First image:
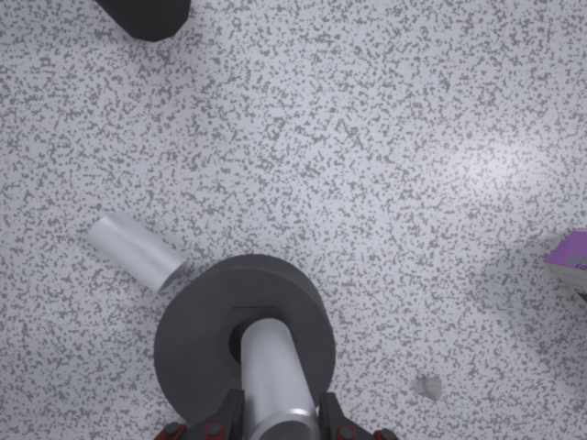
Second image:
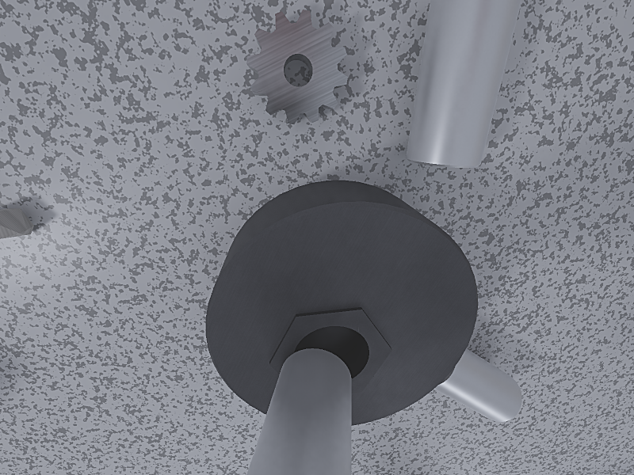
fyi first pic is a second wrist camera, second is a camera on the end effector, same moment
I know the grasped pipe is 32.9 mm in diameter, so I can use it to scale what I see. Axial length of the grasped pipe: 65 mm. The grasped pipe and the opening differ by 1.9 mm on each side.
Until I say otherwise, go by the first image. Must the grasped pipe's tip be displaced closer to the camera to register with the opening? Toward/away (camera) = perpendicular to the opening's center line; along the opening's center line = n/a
No
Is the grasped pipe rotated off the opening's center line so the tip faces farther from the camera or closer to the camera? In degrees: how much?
Closer, 4.4 deg
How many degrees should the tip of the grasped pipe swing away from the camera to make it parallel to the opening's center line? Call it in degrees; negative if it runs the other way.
4.4
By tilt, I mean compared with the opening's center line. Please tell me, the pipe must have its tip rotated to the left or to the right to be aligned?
To the right.
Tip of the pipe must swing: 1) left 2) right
2
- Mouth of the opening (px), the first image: [255, 343]
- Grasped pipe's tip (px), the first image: [266, 341]
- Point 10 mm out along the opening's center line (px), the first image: [252, 352]
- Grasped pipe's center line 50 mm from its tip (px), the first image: [278, 411]
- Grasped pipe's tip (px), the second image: [315, 379]
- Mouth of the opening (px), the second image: [331, 357]
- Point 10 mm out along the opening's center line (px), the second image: [334, 374]
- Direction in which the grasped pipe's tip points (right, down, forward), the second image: [0.12, -0.27, 0.96]
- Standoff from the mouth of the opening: 6.6 mm
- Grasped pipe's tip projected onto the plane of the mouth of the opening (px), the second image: [314, 368]
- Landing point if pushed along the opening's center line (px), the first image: [267, 335]
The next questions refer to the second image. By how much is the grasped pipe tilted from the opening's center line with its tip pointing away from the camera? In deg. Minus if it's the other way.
8.2
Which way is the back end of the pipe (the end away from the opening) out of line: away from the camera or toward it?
Toward it
